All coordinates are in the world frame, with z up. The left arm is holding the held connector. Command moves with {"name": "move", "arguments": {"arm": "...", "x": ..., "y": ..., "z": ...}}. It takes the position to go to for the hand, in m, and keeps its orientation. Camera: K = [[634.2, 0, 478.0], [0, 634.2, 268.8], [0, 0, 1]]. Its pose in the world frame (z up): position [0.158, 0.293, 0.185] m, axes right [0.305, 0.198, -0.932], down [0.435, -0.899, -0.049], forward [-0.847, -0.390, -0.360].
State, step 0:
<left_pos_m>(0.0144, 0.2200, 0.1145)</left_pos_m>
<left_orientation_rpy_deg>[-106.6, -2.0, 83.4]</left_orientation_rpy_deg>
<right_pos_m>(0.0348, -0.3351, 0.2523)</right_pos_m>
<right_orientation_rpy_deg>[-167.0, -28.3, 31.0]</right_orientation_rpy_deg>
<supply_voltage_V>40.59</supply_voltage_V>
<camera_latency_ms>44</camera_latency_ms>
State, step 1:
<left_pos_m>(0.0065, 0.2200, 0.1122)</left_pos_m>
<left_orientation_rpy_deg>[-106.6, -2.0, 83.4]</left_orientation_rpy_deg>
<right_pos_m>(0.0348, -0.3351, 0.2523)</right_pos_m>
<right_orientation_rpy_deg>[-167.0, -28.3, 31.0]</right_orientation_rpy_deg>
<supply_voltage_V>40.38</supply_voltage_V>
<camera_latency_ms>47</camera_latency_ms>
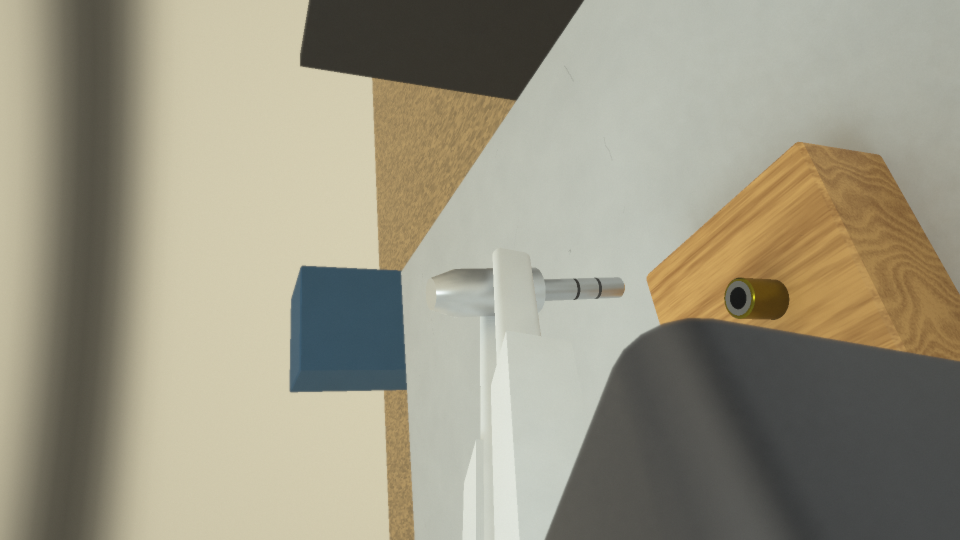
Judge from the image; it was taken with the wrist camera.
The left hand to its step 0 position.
{"name": "move", "arguments": {"arm": "left", "x": 0.0144, "y": 0.2200, "z": 0.1145}}

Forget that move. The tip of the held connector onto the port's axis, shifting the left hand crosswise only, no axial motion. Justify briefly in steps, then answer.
Now at (0.0065, 0.2200, 0.1122)
Move by (0.0181, 0.0070, 0.0000)
x: 0.0065 + 0.0181 = 0.0246
y: 0.2200 + 0.0070 = 0.2270
z: 0.1122 + 0.0000 = 0.1122
Answer: {"name": "move", "arguments": {"arm": "left", "x": 0.0246, "y": 0.2270, "z": 0.1122}}

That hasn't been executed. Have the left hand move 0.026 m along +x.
{"name": "move", "arguments": {"arm": "left", "x": 0.0325, "y": 0.2200, "z": 0.1122}}

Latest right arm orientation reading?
[-167.0, -28.3, 31.0]
